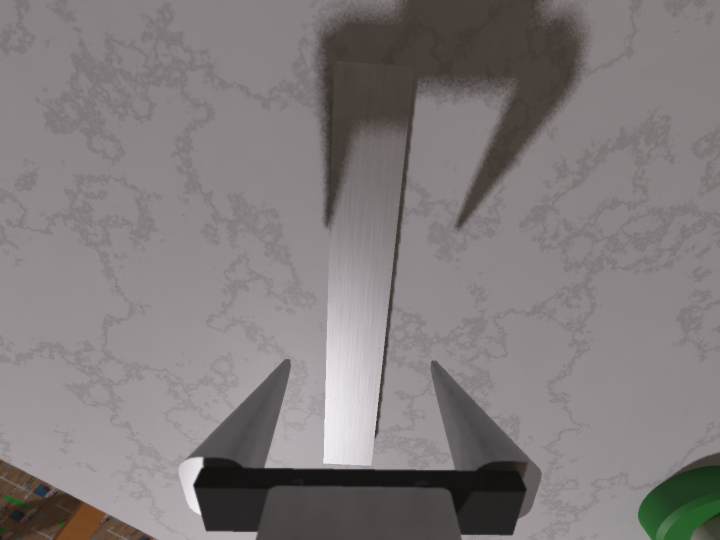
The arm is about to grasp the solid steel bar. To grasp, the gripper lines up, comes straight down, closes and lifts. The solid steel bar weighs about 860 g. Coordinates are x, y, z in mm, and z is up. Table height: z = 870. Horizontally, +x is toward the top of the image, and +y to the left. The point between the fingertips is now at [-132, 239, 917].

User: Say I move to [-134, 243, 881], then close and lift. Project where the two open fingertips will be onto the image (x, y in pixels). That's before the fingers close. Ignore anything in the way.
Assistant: [297, 326] and [411, 327]

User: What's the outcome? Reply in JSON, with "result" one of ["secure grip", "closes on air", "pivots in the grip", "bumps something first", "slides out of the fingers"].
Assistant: {"result": "secure grip"}
